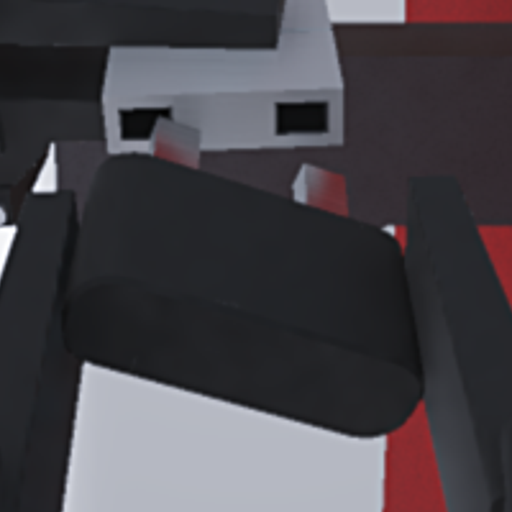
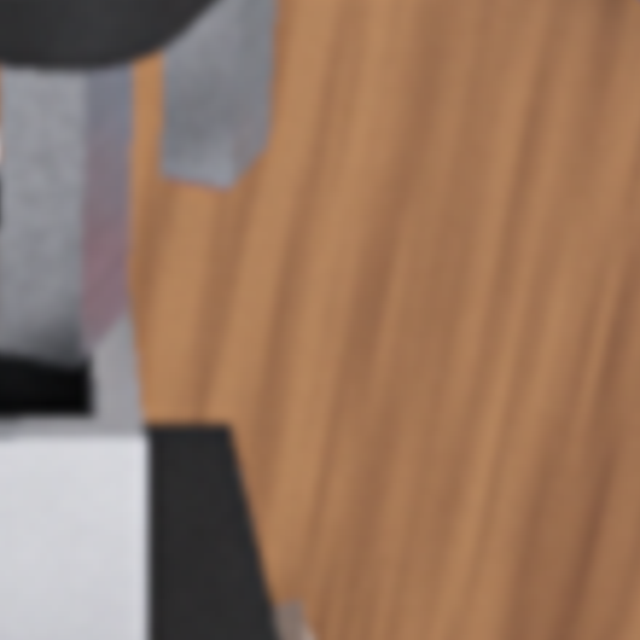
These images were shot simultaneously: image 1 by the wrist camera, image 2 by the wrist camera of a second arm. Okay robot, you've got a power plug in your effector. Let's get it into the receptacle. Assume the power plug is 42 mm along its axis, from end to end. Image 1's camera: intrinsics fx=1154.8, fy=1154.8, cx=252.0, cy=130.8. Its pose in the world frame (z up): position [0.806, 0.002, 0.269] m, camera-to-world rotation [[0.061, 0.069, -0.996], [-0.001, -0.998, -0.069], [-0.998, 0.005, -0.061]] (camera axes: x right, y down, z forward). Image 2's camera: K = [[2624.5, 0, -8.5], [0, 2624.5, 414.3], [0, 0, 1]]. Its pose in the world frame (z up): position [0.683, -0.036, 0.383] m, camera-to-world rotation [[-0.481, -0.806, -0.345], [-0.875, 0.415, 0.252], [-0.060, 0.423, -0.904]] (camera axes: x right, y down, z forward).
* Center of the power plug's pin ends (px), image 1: (248, 155)
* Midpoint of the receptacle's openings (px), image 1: (224, 121)
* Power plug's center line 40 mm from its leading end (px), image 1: (245, 351)
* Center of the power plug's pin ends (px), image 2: (144, 248)
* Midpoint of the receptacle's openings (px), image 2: (33, 285)
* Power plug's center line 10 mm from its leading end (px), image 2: (150, 60)
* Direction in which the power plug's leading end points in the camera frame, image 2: [0.00, 0.88, 0.48]
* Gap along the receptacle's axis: 1 mm
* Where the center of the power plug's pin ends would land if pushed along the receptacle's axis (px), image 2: (144, 257)
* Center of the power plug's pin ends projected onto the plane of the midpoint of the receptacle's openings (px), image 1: (248, 153)

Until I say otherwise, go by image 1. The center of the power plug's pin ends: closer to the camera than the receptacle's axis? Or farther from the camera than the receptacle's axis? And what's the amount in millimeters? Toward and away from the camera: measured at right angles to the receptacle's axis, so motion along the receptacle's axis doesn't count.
Farther, 6 mm

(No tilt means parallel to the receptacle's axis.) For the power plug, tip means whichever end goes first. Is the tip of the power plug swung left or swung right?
It's swung right.

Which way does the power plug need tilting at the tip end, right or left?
Left

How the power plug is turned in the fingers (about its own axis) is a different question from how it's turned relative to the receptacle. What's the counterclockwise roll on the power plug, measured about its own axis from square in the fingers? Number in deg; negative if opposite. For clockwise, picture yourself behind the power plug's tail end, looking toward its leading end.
-23

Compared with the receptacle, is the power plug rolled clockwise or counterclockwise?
Clockwise

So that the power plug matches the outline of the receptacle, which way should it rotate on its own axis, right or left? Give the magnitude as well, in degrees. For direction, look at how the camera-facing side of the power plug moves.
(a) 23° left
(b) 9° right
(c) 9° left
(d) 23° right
a

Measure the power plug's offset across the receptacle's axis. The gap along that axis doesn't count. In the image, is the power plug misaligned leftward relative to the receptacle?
No

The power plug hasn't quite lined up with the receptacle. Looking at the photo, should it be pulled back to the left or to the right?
It should be pulled back to the left.

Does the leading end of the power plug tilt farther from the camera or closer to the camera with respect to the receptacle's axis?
Closer

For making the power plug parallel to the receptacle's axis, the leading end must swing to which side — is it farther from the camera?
Yes

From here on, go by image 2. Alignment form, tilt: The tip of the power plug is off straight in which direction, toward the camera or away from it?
The tip is off straight by 2° away from the camera.
